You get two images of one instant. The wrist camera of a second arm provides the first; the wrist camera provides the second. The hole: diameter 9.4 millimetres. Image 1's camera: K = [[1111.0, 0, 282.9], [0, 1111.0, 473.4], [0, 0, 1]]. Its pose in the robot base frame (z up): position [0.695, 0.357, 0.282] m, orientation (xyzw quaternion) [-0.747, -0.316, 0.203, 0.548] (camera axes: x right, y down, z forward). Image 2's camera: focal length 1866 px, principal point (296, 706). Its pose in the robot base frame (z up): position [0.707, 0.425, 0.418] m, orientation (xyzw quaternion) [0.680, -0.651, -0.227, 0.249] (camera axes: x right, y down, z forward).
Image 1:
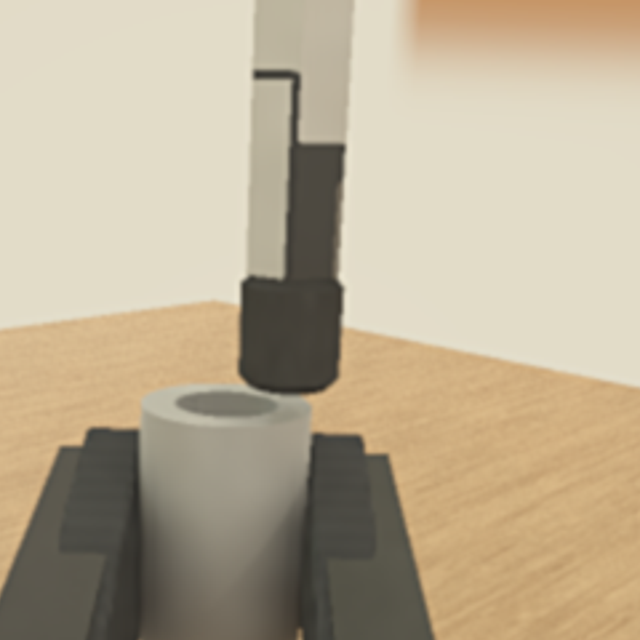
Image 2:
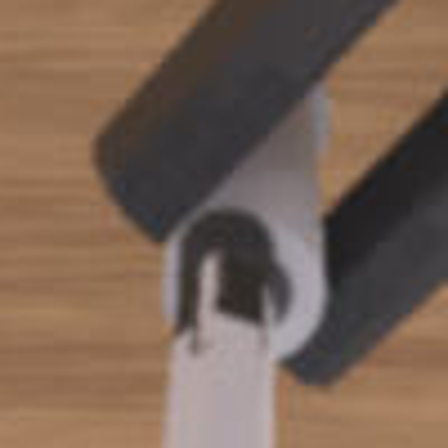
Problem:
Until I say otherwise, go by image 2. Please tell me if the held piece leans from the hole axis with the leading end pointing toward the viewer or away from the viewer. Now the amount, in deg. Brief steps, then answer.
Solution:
If it were straight, the held piece would be seen about 26° from end-on
It's seen about 26° from end-on
Its back end leans 26 - 26 = 0°
So: 0 degrees
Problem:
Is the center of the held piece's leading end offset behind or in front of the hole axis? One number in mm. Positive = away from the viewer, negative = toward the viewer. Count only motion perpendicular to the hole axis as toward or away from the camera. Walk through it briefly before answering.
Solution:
Image 2: leading end at (227, 247), hole at (243, 294)
Image 1: leading end at (288, 386), hole at (226, 403)
Let g be the gap along the axis, d the offset away from image 2's camera, and s the offset to the right in image 2
s ≈ -1.6 mm
In image 2 it looks -4.1 mm out along the axis: 0.45 g + 0.89 d + 0.01 s = -4.1
In image 1 it looks 1.7 mm out along the axis: 0.97 g + 0.18 d - 0.17 s = 1.7
Solving: g = 2.6 mm, d = -5.9 mm
So: -5.9
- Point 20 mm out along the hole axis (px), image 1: (233, 173)
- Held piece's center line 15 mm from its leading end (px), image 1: (295, 209)
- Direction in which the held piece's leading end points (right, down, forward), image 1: [-0.04, 0.95, 0.31]
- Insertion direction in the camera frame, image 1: [-0.05, 0.95, 0.31]
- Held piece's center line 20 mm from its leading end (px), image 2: (223, 356)
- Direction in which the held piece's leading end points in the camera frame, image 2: [-0.01, -0.64, 0.77]
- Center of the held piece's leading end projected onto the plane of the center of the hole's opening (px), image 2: (228, 235)
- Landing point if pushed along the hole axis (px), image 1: (286, 414)
